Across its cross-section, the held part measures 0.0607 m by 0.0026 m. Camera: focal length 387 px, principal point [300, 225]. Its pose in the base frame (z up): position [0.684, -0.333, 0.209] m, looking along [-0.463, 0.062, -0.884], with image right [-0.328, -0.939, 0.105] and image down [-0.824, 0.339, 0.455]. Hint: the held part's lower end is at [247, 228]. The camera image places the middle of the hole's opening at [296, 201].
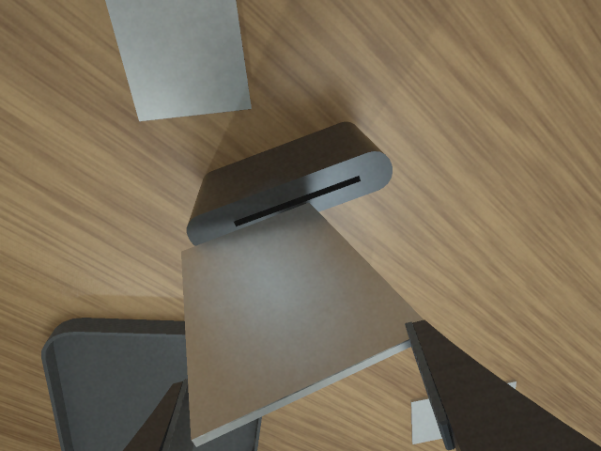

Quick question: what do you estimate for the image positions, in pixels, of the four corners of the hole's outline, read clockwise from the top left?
[233, 221], [359, 175], [360, 181], [235, 226]
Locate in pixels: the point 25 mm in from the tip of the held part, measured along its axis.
[258, 253]
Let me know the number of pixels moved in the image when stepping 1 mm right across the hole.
2.2
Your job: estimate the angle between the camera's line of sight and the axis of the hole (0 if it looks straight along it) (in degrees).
24°
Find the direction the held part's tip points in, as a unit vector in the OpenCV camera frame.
[-0.29, -0.37, 0.88]
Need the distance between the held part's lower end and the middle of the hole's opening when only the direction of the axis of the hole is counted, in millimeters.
6.3 mm
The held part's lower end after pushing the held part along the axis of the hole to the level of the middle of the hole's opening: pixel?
[247, 222]
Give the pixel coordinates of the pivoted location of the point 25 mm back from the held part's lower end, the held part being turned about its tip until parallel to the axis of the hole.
[246, 258]
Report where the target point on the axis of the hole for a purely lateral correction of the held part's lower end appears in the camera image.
[298, 207]
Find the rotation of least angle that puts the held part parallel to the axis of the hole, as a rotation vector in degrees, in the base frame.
[-12, 0, 0]
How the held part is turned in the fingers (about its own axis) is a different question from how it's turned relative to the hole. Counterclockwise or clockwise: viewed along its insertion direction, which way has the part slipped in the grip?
It has slipped clockwise in the grip.
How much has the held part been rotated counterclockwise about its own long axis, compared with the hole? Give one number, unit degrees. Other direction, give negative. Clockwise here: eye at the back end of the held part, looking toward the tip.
-4
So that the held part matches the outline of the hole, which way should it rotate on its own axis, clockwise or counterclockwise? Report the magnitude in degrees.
Counterclockwise, 4°
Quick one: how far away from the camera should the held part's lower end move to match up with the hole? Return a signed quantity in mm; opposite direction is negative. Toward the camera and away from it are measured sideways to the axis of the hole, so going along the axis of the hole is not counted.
-8.2
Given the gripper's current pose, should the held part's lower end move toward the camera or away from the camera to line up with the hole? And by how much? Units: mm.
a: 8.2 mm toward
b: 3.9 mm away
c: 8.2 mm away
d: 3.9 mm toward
a
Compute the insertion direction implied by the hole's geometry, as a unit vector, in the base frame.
[0.00, 0.00, -1.00]
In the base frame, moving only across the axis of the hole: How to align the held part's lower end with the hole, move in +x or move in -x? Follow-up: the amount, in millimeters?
+x, 1.4 mm
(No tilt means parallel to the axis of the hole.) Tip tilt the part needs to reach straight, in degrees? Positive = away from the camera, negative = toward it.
-3°
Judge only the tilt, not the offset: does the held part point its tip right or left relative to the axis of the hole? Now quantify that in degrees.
Left, 11°
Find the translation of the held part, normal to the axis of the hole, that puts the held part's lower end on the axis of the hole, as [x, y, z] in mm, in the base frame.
[1.4, -24.5, 0.0]
